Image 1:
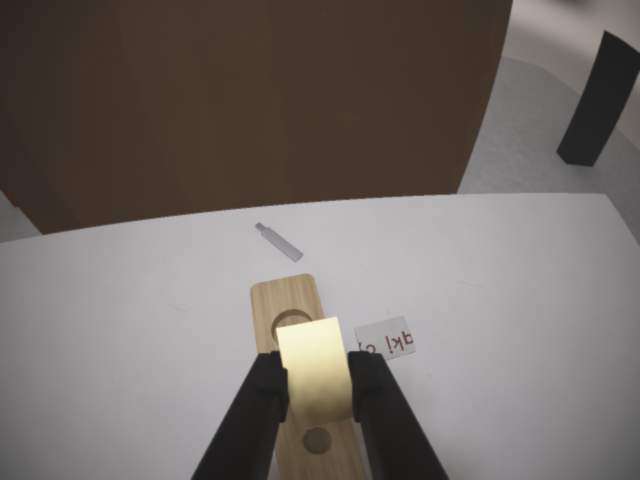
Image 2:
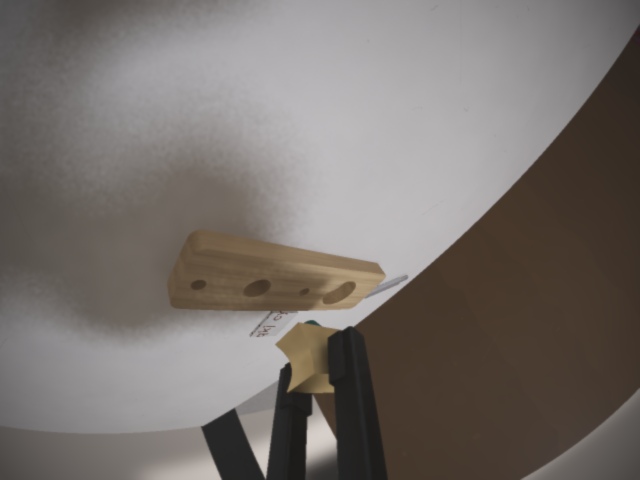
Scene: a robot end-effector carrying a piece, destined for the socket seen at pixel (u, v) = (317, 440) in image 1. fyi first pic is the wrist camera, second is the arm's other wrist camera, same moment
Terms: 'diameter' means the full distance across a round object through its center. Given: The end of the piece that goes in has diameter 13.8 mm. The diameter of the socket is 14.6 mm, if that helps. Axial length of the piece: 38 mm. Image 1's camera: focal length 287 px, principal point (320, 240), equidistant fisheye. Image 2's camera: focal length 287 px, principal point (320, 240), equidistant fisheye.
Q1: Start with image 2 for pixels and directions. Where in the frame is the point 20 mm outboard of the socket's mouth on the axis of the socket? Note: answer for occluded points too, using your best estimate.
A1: (272, 323)
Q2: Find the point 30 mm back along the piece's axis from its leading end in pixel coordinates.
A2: (324, 371)
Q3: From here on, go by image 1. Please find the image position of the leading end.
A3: (317, 371)
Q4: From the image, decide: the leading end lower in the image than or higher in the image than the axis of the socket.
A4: Higher
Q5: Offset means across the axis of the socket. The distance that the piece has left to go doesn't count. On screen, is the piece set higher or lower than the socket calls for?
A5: higher
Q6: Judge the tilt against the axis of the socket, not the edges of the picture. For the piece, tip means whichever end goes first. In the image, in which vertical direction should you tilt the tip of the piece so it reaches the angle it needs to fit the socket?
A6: Down
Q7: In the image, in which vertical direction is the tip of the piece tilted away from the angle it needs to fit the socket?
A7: Up
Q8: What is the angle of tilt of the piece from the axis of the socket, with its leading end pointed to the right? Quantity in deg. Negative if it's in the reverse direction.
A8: -2
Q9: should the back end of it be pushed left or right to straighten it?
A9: left
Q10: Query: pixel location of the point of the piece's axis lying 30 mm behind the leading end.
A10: (317, 372)
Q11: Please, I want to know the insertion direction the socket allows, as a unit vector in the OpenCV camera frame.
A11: [0.04, 0.61, 0.79]
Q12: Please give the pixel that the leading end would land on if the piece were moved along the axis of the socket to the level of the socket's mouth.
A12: (319, 376)
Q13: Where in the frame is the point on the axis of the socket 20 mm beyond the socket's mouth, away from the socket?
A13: (314, 442)
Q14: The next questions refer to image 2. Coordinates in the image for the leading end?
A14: (309, 323)
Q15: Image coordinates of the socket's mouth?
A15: (257, 289)
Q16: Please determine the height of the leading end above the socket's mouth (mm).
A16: 16.2 mm
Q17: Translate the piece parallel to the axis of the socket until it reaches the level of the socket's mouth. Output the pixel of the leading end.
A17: (297, 300)
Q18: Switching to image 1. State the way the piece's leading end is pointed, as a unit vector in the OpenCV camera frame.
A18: [0.00, 0.42, 0.91]
